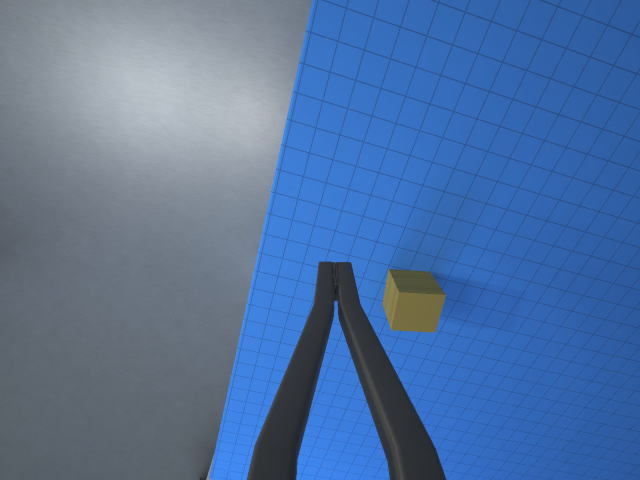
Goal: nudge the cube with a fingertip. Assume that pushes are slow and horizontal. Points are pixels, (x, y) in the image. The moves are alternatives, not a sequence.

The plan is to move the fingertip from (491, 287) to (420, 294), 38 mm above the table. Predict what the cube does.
It slides, and turns counterclockwise by about 35° (seen from above).

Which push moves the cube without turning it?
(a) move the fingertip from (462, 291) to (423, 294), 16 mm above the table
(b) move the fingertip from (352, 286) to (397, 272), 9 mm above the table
(a)

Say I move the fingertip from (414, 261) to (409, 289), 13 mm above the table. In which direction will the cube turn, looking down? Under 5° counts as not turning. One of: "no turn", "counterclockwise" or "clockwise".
no turn

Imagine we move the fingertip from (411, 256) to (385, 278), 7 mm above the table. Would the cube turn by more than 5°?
Yes

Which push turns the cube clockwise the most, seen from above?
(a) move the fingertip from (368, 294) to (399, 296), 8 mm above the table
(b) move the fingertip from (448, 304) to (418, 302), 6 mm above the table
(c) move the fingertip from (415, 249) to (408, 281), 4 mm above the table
(b)
